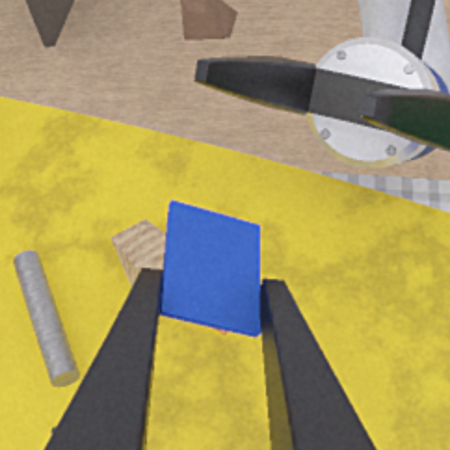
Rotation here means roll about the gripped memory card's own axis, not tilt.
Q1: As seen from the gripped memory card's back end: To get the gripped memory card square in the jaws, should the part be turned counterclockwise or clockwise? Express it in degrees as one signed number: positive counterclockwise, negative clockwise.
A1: 17
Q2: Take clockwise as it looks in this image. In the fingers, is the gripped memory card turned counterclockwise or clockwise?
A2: clockwise
